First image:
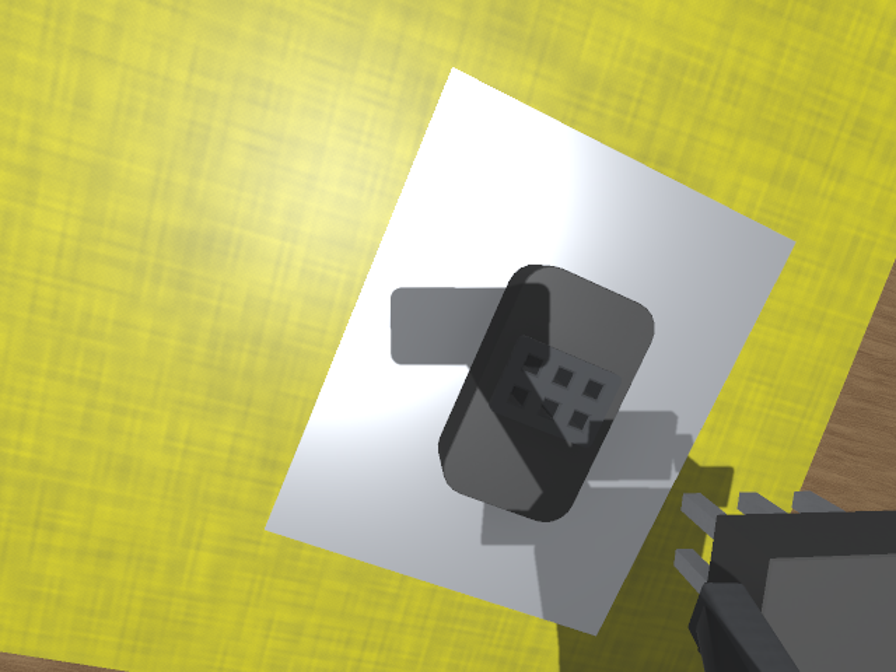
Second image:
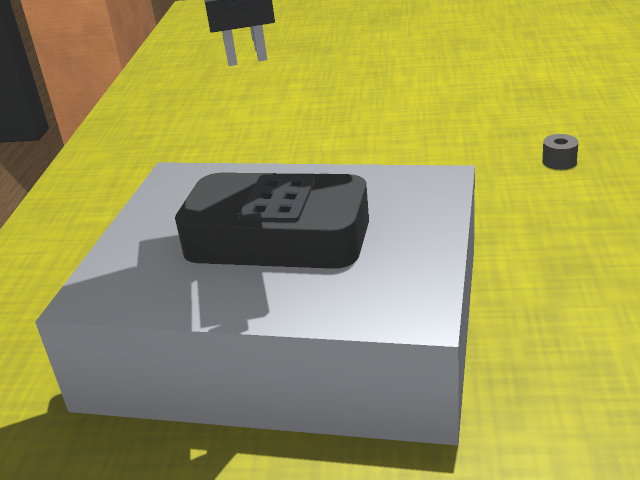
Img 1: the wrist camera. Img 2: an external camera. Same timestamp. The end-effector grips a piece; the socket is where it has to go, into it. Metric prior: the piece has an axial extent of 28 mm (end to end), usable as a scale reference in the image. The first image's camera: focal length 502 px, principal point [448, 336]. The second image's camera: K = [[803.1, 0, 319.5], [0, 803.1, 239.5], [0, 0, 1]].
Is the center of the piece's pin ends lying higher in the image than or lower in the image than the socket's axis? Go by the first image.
lower
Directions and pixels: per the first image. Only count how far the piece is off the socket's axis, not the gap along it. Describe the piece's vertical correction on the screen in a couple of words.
Move it up
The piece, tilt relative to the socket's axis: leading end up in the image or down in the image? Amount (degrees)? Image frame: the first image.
0°
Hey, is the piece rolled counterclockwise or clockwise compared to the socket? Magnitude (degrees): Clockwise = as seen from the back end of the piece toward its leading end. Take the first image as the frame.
21° counterclockwise
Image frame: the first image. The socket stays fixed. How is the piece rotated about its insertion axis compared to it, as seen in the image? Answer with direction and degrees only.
counterclockwise 21 degrees
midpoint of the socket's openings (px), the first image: [556, 393]
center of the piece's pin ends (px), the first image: [742, 528]
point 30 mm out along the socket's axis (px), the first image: [589, 422]
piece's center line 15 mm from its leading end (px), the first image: [802, 575]
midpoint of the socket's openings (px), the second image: [278, 195]
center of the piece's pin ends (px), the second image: [245, 51]
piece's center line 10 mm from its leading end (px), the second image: [241, 27]
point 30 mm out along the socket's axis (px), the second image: [269, 138]
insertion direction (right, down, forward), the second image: [0.10, 0.83, 0.54]
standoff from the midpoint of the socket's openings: 77.0 mm
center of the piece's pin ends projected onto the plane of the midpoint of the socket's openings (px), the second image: [269, 211]
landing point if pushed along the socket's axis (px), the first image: [593, 409]
